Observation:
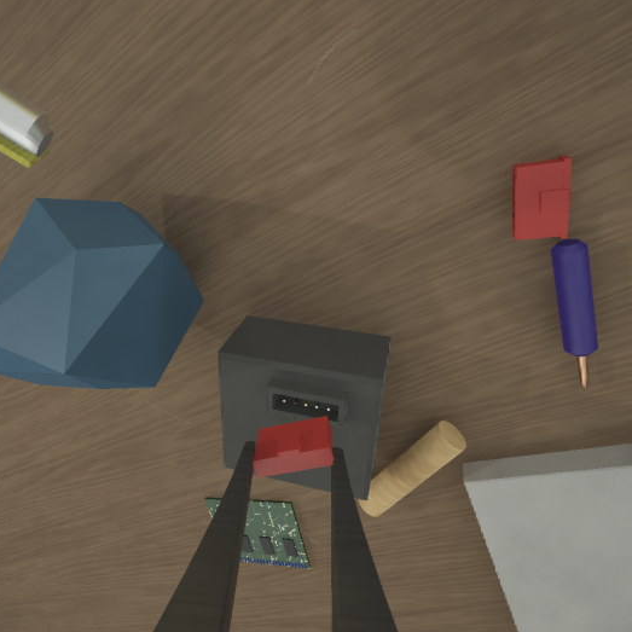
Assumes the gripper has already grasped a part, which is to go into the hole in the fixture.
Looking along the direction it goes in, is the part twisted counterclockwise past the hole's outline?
Yes.
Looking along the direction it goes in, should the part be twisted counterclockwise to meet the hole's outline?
No.
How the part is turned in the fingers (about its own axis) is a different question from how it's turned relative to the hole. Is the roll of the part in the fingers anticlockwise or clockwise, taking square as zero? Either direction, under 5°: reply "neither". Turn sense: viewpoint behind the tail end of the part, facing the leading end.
anticlockwise
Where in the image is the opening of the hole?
(304, 407)
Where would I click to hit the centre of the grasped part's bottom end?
(295, 429)
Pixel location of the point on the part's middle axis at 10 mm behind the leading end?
(293, 450)
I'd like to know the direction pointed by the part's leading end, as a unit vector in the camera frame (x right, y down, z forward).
[0.08, -0.45, 0.89]
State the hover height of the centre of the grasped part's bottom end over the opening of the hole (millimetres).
13
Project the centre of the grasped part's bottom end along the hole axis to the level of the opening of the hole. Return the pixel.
(304, 407)
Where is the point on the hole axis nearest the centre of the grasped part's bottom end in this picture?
(295, 429)
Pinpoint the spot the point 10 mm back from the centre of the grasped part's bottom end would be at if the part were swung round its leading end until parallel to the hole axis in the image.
(287, 449)
